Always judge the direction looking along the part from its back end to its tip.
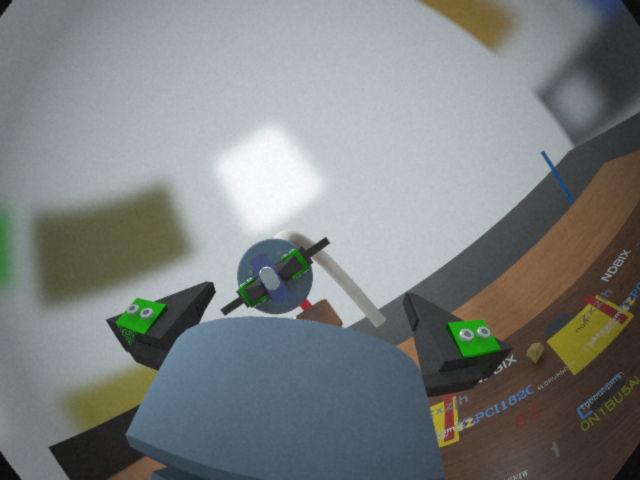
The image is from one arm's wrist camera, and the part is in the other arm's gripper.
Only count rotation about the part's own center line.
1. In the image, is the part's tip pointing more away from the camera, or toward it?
toward
